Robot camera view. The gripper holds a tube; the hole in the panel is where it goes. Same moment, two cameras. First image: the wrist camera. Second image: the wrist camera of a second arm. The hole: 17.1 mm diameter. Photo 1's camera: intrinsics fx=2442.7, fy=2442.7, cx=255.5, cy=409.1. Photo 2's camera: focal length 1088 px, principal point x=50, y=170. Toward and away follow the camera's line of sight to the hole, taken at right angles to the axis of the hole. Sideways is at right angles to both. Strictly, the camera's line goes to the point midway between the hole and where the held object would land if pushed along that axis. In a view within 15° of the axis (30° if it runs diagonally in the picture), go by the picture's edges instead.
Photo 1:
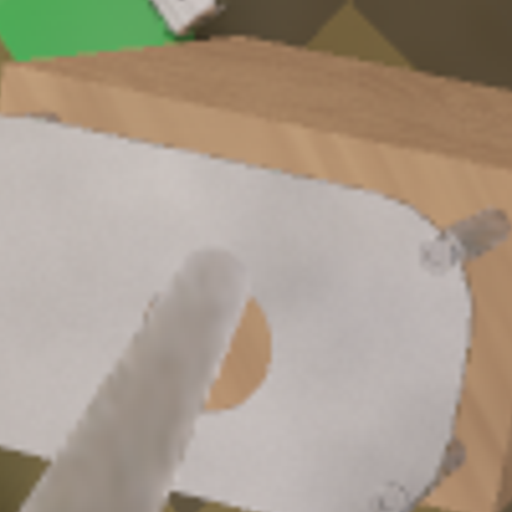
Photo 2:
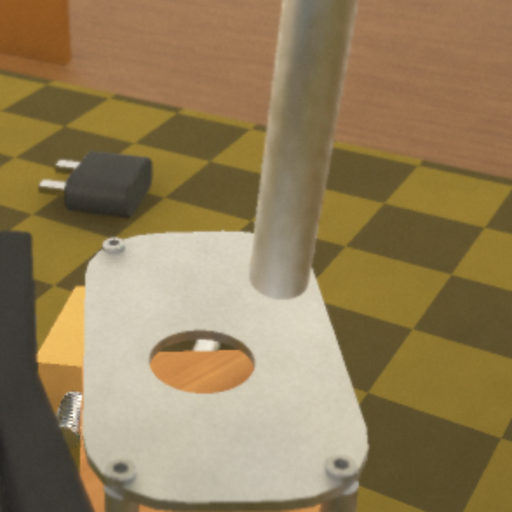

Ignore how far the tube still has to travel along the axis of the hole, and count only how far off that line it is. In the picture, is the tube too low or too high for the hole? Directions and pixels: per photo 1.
It's too high in the picture.
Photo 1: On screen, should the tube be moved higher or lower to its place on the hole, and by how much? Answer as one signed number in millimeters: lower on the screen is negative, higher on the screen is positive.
-5.9 mm
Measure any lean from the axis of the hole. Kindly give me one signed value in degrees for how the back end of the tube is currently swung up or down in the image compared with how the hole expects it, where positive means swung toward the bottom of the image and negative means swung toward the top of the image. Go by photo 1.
+7°
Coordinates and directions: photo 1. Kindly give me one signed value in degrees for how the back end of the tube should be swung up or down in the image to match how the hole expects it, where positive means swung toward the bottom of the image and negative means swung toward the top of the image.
-7°
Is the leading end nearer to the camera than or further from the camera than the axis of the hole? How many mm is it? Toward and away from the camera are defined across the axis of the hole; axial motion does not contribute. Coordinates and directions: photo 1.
10.6 mm nearer
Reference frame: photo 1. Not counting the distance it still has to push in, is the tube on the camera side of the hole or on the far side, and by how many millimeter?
On the camera side, 10.6 mm.
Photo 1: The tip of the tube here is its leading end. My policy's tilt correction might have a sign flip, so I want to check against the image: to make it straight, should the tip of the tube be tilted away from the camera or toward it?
The tip should be tilted toward the camera.
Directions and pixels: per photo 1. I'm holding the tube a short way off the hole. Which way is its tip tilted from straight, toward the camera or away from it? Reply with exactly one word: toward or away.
away
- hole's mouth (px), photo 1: x=205, y=343
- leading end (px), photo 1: x=211, y=286
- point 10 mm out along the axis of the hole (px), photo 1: x=178, y=356
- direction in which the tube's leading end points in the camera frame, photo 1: [0.06, -0.20, 0.98]
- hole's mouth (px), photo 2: x=201, y=360
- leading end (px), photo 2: x=278, y=278
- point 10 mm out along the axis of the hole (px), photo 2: x=201, y=308
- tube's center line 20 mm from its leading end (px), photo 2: x=293, y=176
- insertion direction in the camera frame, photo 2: [0.06, 0.89, 0.44]
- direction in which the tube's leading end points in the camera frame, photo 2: [0.03, 0.76, 0.65]
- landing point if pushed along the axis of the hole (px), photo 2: x=274, y=378
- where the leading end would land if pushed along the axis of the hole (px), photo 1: x=260, y=265
